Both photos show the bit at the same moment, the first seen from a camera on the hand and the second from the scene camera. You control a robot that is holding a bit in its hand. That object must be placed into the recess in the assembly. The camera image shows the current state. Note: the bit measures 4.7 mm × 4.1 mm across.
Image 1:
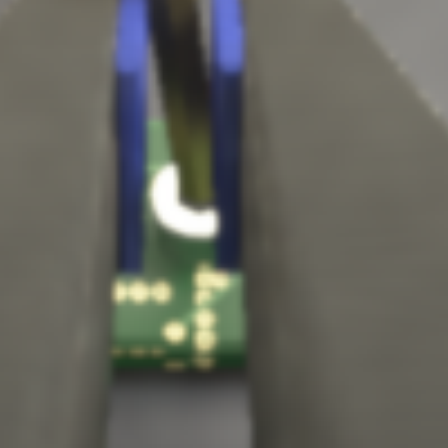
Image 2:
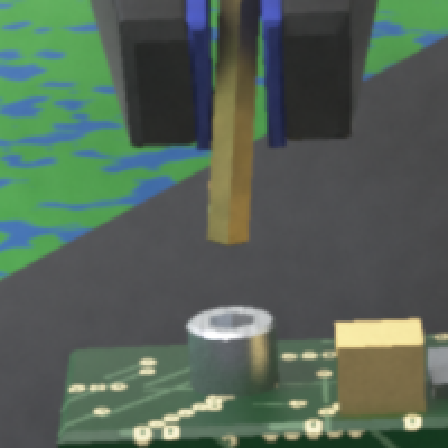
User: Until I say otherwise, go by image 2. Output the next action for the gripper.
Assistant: Swing the bit's upper end 6 degrees left and 6 degrees away from the camera, pivoting on its leading end. Shift the bit 3.5 mm towards the camera. Then guide it straight in.
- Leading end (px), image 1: (199, 185)
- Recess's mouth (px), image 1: (198, 194)
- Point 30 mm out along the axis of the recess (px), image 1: (202, 8)
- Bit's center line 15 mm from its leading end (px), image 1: (183, 81)
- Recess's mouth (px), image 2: (231, 320)
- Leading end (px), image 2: (227, 238)
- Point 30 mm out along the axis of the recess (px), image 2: (216, 24)
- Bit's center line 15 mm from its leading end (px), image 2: (234, 96)
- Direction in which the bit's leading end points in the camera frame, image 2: [-0.07, 0.83, 0.56]
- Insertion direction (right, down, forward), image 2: [0.03, 0.88, 0.48]
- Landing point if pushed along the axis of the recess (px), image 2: (231, 309)
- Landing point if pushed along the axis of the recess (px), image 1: (198, 225)

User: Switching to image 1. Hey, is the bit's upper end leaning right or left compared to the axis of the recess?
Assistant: Left

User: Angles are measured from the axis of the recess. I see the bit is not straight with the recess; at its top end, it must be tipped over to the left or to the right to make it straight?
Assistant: It must be tipped to the right.
